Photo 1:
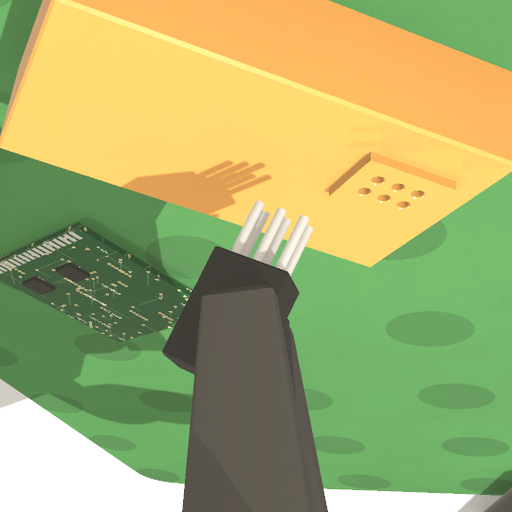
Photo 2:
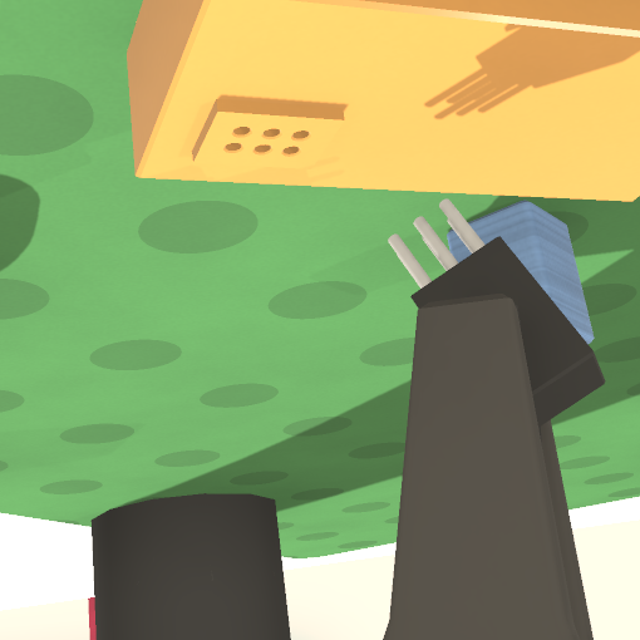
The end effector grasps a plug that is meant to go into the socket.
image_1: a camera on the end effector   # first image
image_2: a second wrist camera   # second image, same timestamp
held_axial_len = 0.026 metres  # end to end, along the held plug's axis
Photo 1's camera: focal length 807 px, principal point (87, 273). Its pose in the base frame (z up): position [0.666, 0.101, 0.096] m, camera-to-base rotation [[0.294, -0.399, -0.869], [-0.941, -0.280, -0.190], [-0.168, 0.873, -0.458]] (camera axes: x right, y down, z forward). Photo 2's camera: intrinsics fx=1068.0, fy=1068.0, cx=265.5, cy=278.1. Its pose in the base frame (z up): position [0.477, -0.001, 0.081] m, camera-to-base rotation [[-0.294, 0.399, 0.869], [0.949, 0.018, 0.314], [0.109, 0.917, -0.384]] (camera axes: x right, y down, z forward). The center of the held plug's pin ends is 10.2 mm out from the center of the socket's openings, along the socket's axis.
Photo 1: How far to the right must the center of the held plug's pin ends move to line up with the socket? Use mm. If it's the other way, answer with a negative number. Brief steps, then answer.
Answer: Tip at (284, 214), socket at (390, 193)
Gap along the axis ≈ 10.2 mm
Pushed straight in, it lands at (288, 157)
Its miss has a component of 103.3 px to the left
Scale that way ≈ 6.85 px/mm
Offset = 103.3 / 6.85 = 15.1 mm
Answer: +15.1

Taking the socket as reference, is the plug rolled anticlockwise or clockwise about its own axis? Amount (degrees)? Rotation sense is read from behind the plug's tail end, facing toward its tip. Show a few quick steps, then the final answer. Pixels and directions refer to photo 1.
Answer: Across its tip, its midline runs from (259, 206) to (310, 223)
Matched to the socket, that would run from (261, 201) to (307, 228)
So it's rolled about 39° anticlockwise
Answer: 39 deg anticlockwise

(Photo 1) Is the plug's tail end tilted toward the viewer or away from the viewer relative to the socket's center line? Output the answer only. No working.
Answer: Away

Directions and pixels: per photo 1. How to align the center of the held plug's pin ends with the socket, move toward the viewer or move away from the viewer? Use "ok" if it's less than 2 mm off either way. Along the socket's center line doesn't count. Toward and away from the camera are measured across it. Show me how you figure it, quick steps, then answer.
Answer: Photo 1: tip at (284, 214), socket at (390, 193)
Photo 2: tip at (423, 228), socket at (267, 142)
Let g be the gap along the axis, d the offset away from photo 1's camera, and s the offset to the right in photo 1
s ≈ -15.1 mm
In photo 1 it looks 2.5 mm out along the axis: 0.82 g + 0.56 d + 0.04 s = 2.5
In photo 2 it looks 12.1 mm out along the axis: 0.87 g - 0.49 d + 0.09 s = 12.1
Solving: g = 10.2 mm, d = -9.4 mm
Answer: Away

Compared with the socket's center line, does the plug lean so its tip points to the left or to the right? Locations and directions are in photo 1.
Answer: Right
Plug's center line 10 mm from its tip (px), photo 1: (254, 275)
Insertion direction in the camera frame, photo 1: [0.17, -0.87, 0.46]
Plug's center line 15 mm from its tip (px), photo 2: (493, 321)
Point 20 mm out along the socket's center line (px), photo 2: (287, 304)
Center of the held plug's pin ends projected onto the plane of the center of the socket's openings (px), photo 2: (408, 151)
